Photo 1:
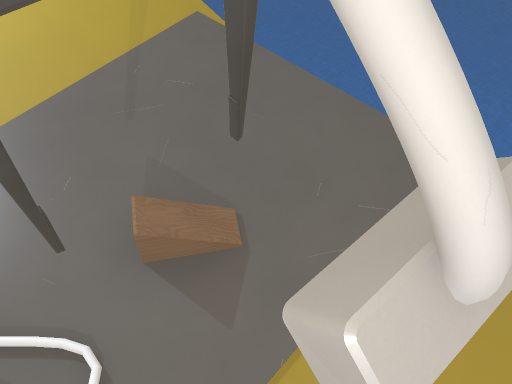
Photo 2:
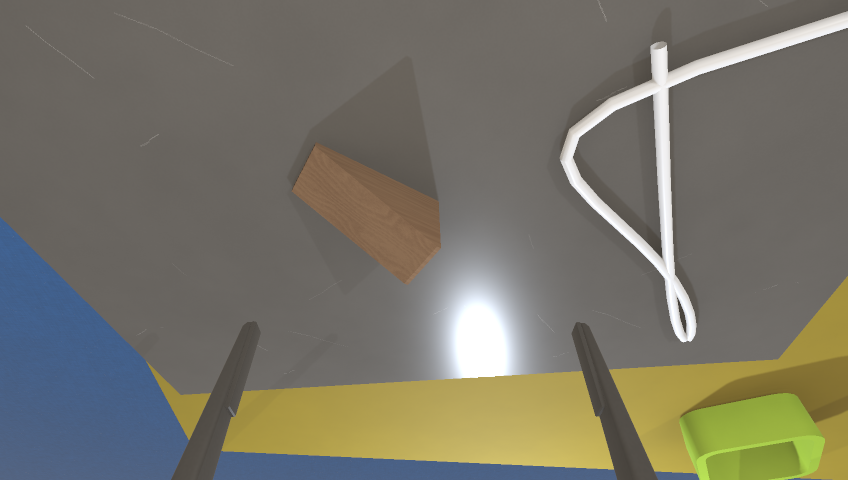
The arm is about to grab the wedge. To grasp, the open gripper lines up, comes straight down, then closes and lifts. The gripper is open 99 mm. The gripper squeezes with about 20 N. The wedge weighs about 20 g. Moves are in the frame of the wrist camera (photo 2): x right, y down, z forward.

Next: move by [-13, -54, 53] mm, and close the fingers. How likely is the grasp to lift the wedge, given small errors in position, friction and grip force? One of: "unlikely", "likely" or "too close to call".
unlikely

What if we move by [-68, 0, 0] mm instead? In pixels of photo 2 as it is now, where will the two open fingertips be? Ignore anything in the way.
[41, 326] and [357, 327]

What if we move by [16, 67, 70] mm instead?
[347, 441] and [556, 440]
